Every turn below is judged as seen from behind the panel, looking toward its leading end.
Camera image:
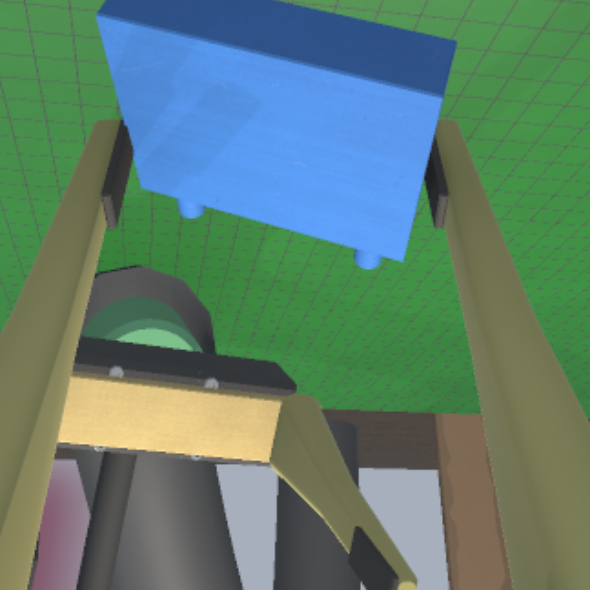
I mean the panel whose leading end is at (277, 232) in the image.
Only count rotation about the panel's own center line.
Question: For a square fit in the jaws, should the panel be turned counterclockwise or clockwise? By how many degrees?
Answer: 18° counterclockwise
